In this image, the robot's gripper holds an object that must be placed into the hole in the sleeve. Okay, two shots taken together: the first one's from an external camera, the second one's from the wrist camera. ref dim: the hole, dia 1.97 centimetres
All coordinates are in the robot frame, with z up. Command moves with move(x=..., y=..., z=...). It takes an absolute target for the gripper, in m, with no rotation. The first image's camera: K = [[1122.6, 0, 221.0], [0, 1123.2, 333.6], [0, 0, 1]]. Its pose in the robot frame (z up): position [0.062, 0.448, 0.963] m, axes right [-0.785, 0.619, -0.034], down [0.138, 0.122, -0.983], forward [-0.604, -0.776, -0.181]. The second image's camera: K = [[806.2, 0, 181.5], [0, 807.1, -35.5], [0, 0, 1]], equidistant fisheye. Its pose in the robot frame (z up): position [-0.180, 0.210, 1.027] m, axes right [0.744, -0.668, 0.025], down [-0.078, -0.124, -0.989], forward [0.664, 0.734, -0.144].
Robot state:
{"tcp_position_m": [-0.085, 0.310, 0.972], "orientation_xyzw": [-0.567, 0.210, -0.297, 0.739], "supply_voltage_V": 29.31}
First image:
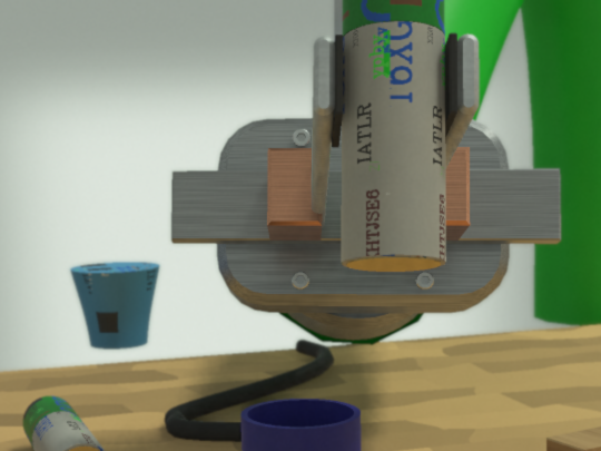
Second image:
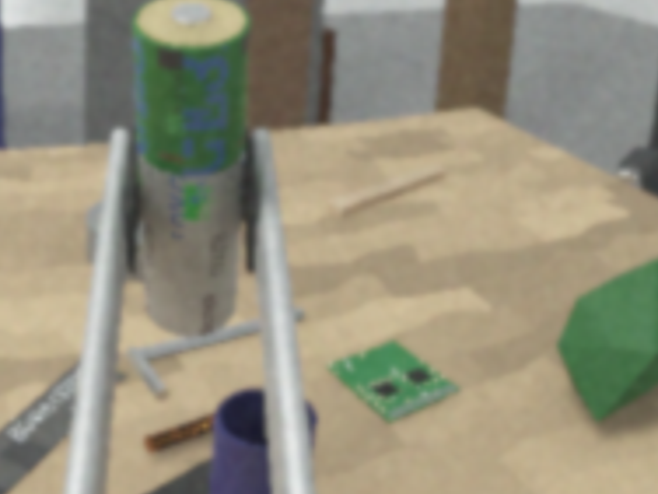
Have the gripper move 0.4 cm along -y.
move(x=-0.085, y=0.306, z=0.972)

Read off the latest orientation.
[-0.567, 0.210, -0.297, 0.739]
